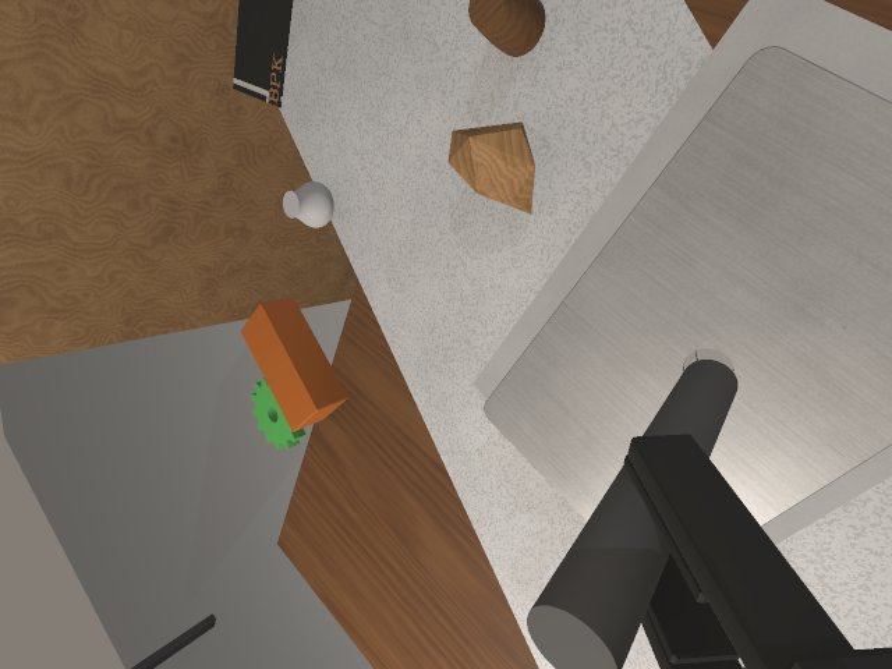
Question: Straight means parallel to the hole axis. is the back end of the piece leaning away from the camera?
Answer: yes

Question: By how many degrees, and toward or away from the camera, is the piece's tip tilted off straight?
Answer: 9 degrees, toward the camera.

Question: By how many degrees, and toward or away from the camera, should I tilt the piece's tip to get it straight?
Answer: 9 degrees, away from the camera.

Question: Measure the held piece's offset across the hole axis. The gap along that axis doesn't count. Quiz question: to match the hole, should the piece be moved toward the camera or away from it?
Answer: Away from it

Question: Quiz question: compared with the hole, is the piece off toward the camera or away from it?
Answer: Toward it

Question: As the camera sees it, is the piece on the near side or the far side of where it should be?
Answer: the near side

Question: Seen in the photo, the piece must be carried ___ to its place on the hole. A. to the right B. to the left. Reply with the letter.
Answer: B

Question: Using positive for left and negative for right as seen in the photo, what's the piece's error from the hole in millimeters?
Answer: -1.8 mm

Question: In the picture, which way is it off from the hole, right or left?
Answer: right
